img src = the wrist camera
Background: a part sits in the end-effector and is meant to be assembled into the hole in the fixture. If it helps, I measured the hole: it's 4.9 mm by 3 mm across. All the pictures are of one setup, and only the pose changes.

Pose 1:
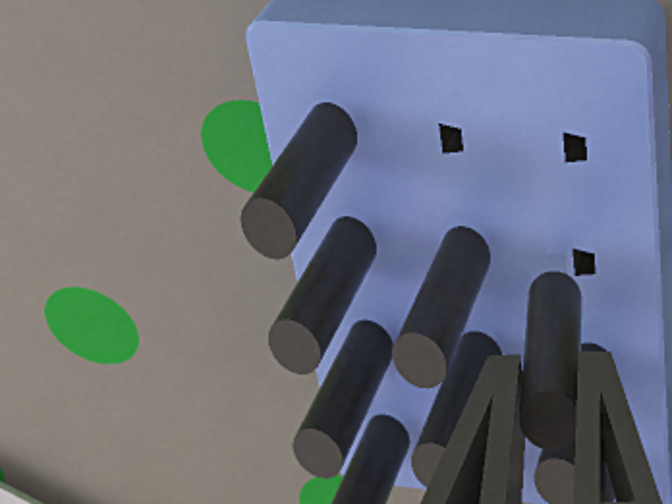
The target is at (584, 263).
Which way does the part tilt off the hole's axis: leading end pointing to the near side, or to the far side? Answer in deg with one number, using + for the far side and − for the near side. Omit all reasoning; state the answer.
4

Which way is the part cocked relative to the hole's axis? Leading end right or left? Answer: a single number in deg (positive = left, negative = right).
10

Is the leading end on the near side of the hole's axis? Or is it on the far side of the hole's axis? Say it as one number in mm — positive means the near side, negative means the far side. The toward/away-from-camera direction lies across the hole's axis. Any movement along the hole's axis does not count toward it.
0.3

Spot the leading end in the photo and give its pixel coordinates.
(556, 264)

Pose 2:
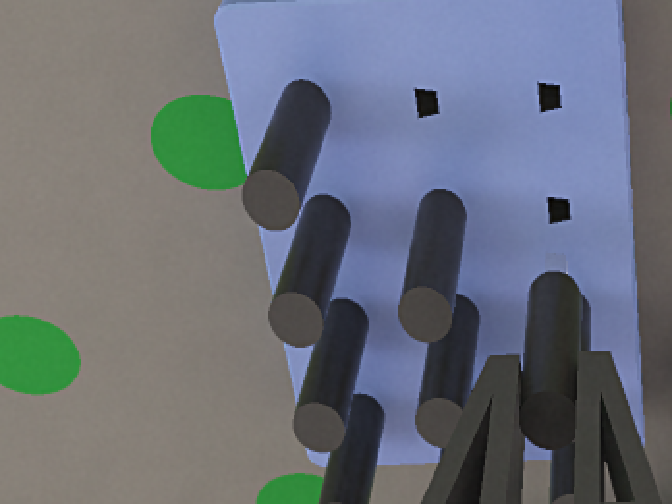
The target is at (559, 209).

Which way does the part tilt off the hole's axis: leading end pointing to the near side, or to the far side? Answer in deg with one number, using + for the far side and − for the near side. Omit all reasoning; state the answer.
0

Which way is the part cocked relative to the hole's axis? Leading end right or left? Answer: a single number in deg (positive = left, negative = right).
0

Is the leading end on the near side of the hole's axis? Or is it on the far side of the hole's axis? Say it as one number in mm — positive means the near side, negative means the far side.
0.0

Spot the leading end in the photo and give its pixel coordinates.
(556, 264)

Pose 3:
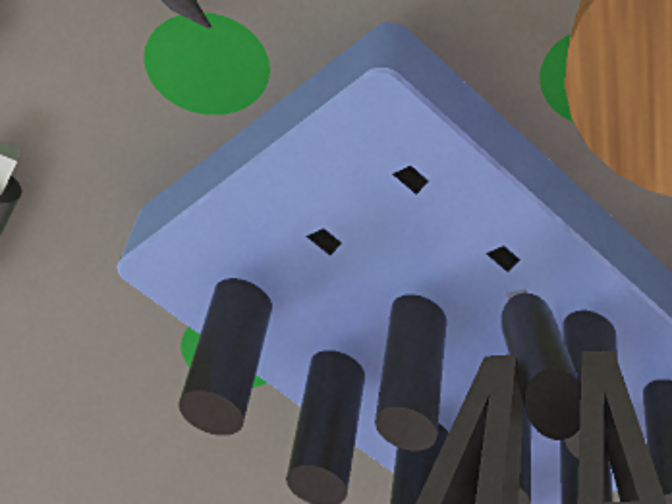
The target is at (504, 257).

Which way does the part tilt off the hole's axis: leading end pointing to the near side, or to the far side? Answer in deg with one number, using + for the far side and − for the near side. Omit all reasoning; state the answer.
19

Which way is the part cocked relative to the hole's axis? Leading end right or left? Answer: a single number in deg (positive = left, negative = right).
9

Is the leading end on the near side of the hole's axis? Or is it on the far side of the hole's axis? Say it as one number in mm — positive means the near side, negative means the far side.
1.0

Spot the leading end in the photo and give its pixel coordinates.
(520, 302)

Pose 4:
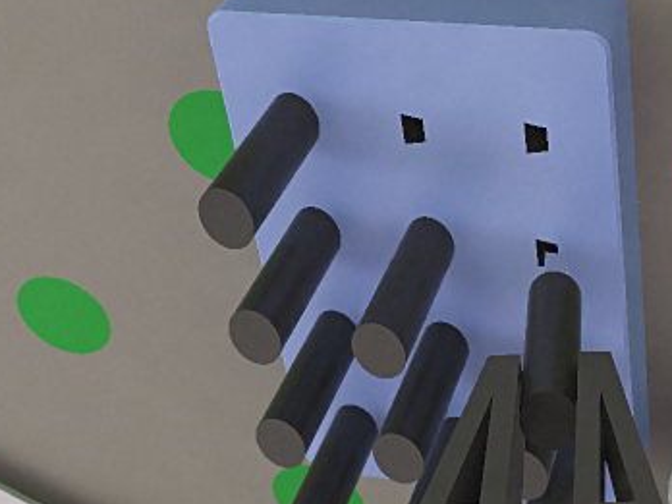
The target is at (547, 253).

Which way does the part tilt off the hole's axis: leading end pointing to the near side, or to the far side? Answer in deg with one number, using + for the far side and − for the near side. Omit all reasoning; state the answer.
5

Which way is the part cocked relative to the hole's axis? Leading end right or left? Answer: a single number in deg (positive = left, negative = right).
10

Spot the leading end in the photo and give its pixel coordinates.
(556, 264)

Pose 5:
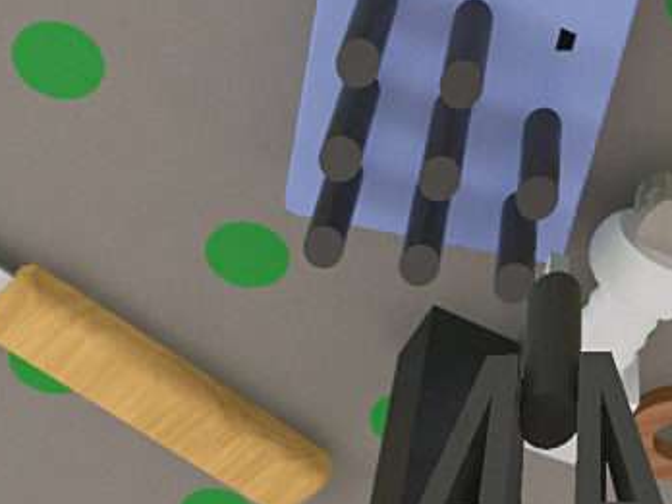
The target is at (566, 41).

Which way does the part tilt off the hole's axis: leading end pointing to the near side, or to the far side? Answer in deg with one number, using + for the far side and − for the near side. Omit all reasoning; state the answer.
0

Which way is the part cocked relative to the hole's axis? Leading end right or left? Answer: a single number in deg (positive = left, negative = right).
0

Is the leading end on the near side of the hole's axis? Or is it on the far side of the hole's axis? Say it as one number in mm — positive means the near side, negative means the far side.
0.1

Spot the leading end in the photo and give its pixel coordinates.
(556, 264)

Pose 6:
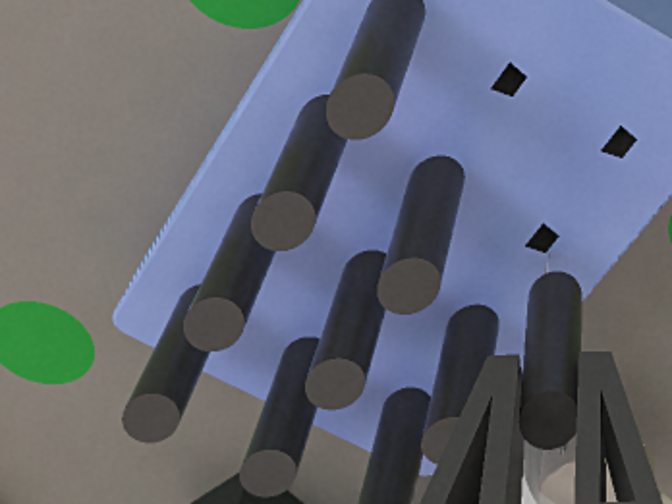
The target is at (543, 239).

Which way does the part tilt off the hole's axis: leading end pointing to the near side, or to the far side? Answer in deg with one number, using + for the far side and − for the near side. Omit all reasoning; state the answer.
0

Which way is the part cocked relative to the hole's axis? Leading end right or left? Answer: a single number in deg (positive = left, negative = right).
2

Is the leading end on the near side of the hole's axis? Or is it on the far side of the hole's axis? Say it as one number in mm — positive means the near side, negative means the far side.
-1.9

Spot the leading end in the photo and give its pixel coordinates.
(556, 264)

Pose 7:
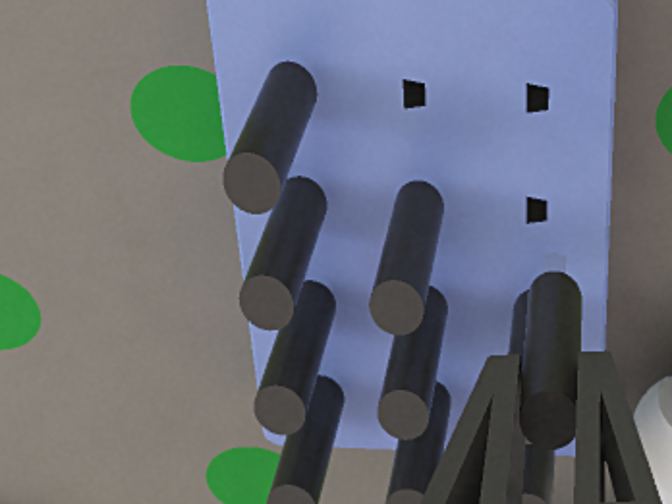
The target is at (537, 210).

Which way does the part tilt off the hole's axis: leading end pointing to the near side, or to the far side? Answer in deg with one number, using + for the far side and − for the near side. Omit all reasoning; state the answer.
1

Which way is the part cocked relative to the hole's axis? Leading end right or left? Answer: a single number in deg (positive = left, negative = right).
1

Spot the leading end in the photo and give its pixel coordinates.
(556, 264)

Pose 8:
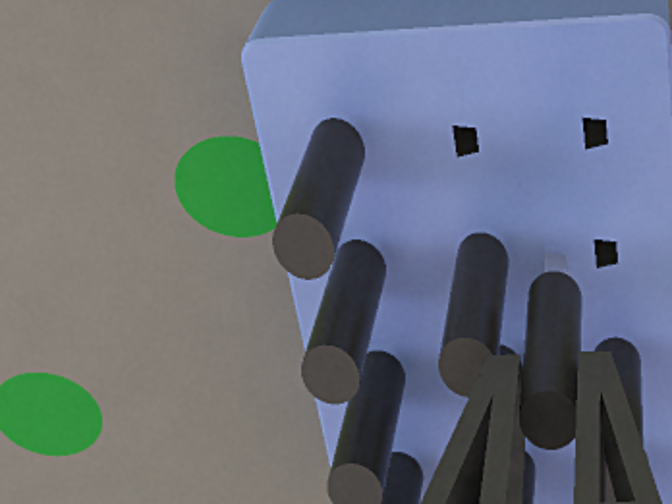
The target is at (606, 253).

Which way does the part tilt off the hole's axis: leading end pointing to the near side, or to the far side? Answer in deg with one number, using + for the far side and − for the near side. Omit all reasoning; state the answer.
-2

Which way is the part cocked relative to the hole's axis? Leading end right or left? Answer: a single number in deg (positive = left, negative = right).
0

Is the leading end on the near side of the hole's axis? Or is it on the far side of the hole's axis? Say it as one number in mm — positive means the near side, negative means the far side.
-1.5

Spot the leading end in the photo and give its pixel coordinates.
(556, 264)
